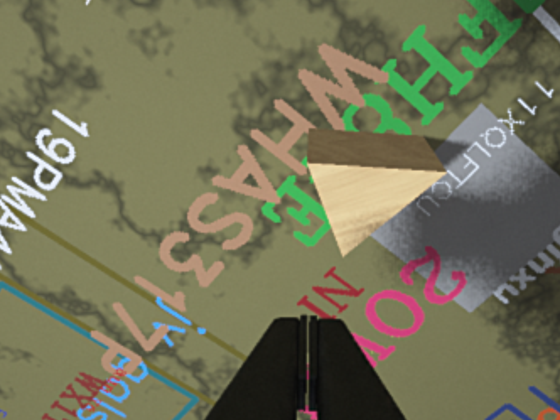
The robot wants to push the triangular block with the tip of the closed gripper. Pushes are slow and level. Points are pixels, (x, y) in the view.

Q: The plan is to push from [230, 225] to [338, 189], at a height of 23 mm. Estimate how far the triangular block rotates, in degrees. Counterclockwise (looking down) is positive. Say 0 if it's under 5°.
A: 0

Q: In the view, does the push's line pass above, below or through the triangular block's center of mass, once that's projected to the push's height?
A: Through it
